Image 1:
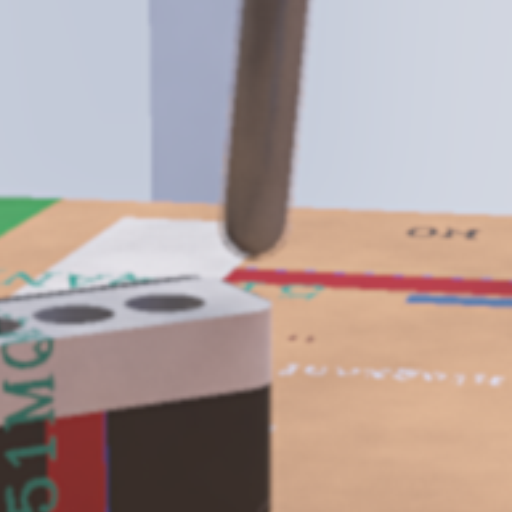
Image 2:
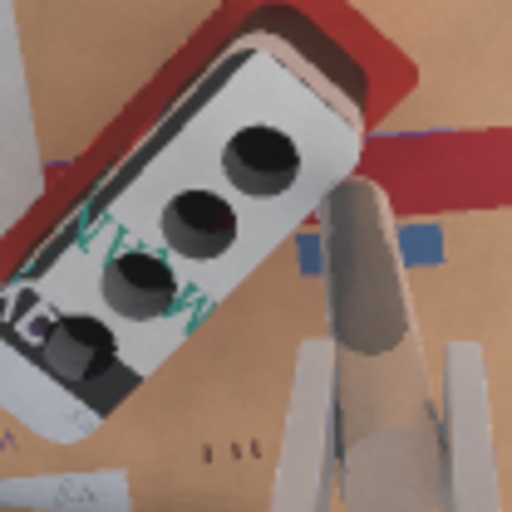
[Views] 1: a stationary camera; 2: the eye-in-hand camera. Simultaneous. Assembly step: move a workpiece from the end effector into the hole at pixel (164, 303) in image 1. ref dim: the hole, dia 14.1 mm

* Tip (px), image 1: (251, 259)
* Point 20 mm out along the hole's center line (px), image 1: (163, 188)
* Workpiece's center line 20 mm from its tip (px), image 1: (262, 140)
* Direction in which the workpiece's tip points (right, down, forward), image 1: [-0.07, 0.93, 0.36]
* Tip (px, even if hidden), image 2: (352, 199)
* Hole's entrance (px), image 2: (260, 161)
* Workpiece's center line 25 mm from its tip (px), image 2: (360, 253)
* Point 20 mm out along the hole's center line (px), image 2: (247, 199)
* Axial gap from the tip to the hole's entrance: 9.6 mm
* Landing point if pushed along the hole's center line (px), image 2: (354, 180)
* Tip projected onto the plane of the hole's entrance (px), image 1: (251, 314)

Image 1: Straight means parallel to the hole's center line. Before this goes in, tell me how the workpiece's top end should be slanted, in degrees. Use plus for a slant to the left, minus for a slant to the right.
+5°

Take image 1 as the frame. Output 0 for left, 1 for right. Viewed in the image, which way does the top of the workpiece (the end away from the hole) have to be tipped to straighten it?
0

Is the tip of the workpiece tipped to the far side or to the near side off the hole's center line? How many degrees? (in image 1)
2° to the far side

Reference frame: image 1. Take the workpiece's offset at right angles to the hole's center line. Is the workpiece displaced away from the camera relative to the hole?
No

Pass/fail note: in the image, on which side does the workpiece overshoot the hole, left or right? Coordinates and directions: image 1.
Right

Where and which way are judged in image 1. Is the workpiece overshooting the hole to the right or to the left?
right

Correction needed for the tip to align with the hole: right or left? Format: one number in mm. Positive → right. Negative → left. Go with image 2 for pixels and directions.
-17.4

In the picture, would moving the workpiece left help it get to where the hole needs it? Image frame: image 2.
Yes
